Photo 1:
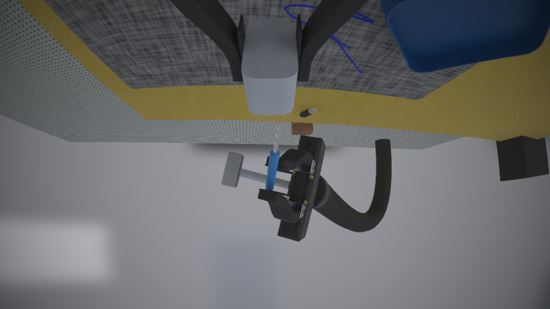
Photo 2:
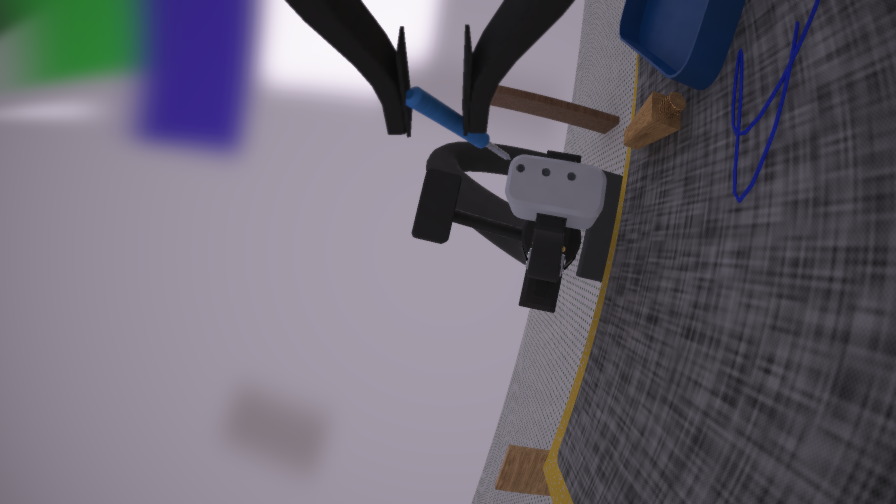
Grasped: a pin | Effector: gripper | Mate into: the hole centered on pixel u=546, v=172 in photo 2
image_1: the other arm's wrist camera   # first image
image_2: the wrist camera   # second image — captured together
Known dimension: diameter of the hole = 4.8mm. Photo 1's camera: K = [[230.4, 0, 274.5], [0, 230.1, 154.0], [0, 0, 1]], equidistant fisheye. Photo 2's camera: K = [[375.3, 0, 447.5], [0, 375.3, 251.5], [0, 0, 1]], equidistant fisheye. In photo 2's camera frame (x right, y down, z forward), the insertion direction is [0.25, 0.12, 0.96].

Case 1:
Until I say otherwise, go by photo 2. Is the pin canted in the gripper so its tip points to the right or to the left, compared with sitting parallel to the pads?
Right

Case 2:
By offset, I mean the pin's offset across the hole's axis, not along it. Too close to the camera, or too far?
Too far.

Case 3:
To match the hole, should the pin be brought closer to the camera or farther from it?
Closer

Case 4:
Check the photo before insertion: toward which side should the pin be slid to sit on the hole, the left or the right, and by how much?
The right, 18 mm

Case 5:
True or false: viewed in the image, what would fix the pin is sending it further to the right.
True

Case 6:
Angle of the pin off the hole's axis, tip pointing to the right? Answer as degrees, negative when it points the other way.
+19.1

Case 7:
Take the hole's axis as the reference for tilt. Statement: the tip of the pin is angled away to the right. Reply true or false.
true
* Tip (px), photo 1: (279, 123)
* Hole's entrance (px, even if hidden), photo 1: (279, 91)
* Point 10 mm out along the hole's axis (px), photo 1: (279, 100)
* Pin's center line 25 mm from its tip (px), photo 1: (275, 147)
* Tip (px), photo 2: (510, 159)
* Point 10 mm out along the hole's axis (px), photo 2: (546, 165)
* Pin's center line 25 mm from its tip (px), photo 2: (488, 144)
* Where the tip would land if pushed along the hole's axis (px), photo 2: (512, 166)
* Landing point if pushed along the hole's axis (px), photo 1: (280, 114)

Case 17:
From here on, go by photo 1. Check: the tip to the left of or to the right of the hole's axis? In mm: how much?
1 mm right

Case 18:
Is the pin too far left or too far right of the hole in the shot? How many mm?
Right, 1 mm
